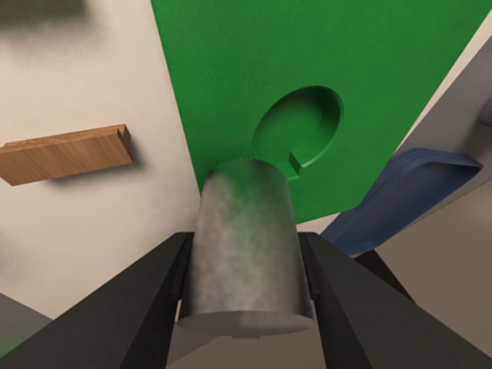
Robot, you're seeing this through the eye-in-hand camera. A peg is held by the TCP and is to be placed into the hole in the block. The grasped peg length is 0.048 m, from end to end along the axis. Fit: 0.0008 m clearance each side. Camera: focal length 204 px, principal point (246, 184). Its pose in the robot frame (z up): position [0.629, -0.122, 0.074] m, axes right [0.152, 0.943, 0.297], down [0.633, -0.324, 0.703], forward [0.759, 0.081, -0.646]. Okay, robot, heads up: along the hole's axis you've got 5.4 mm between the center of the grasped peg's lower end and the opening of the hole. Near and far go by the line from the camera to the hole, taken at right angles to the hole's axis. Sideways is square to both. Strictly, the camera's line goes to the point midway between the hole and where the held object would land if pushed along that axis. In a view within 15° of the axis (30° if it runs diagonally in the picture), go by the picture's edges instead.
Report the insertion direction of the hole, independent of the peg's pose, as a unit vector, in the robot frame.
[0.00, 0.00, -1.00]
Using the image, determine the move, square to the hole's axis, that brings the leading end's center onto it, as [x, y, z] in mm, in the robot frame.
[-14.9, 26.4, 0.0]
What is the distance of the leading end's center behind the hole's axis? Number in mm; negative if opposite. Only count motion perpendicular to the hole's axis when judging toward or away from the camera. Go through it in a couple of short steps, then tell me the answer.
Leading end at (246, 190), hole at (298, 136)
Gap along the axis ≈ 5.4 mm
Pushed straight in, it lands at (242, 181)
Its miss has a component of 9.9 px away from the viewer
Scale that way ≈ 1.63 px/mm
Offset = 9.9 / 1.63 = 6.1 mm
Answer: 6.1
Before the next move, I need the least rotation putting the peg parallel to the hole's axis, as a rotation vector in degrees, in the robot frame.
[-17, 4, 0]
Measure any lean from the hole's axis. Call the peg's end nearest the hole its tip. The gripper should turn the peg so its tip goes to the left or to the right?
So the tip goes to the left.
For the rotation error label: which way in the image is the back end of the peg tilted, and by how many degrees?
Left, 15°
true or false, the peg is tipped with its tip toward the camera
false
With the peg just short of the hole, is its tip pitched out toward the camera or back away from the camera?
Back away from the camera
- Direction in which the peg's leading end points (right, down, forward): [0.00, -0.73, 0.69]
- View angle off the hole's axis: 46°
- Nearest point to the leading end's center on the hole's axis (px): (305, 144)
